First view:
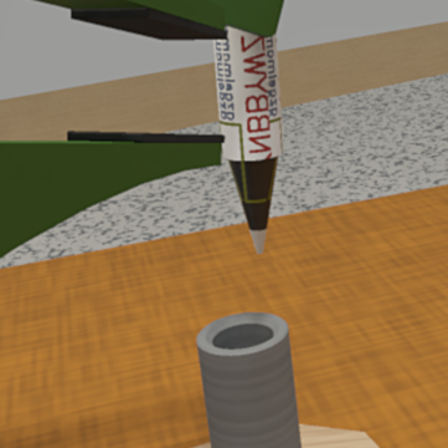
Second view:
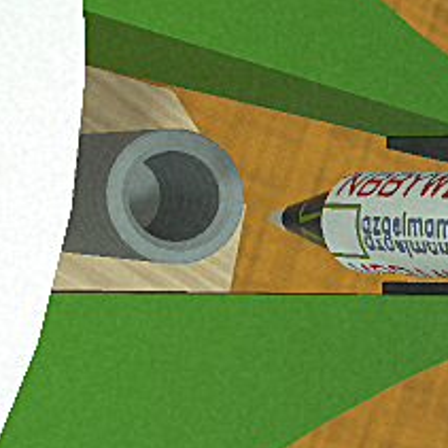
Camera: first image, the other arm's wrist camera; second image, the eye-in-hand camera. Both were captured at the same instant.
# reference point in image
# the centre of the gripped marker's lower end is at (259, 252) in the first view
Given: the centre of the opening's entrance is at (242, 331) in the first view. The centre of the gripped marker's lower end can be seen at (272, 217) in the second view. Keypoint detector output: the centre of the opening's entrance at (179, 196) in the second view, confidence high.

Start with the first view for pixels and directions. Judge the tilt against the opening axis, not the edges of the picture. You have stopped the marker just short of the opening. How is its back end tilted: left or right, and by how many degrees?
Right, 3°
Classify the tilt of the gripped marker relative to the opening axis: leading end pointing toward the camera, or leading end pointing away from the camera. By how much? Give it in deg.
1 degree toward
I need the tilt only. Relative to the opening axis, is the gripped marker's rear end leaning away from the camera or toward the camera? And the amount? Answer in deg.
1 degree away
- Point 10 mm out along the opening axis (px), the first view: (237, 291)
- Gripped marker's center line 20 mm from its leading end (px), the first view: (253, 167)
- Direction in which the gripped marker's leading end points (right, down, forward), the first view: [0.05, 0.98, 0.20]
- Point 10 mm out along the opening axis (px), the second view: (209, 197)
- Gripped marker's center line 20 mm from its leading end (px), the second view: (351, 221)
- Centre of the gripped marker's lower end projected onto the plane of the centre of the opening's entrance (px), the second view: (213, 215)
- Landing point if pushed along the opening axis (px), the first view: (268, 327)
